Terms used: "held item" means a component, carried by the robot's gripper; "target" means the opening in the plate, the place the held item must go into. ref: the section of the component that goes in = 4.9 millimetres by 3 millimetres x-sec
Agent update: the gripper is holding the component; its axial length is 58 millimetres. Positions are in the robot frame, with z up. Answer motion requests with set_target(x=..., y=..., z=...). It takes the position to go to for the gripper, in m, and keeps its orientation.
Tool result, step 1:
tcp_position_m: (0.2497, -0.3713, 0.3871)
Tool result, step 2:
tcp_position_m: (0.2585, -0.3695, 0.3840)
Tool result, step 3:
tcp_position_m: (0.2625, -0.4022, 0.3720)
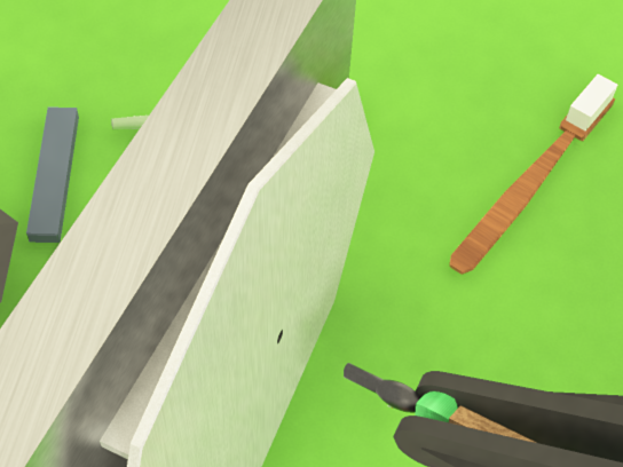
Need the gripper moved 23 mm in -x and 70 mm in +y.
set_target(x=0.2395, y=-0.3322, z=0.3720)
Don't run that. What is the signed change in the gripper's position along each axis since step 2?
(0.0040, -0.0327, -0.0120)
